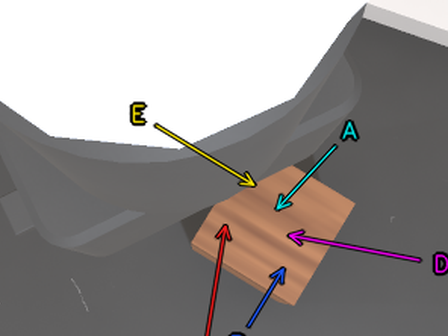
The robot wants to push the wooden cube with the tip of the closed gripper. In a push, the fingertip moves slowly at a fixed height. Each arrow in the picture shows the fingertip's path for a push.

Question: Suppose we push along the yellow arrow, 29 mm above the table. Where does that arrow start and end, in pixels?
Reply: From [156, 125] to [253, 184]

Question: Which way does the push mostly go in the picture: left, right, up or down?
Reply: right

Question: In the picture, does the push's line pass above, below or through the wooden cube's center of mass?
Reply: Above it

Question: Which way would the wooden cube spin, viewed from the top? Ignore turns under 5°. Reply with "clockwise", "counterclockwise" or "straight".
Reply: clockwise
